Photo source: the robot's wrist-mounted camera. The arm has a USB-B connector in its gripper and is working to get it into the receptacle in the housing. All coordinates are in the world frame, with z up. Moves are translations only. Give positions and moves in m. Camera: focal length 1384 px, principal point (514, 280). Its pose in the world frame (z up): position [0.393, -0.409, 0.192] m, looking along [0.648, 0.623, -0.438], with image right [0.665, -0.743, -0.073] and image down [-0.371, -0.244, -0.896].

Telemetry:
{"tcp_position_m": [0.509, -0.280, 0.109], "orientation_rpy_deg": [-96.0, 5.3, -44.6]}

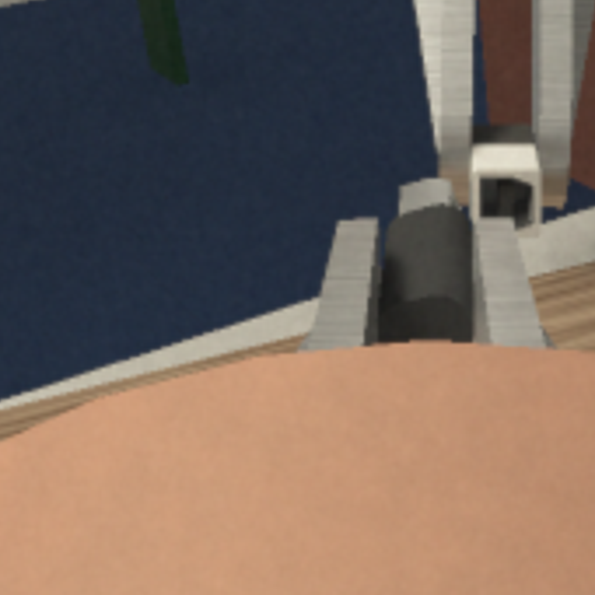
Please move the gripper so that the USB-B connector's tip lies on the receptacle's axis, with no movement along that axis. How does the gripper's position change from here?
[0.008, -0.008, -0.002]
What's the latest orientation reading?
[-96.0, 5.3, -44.6]
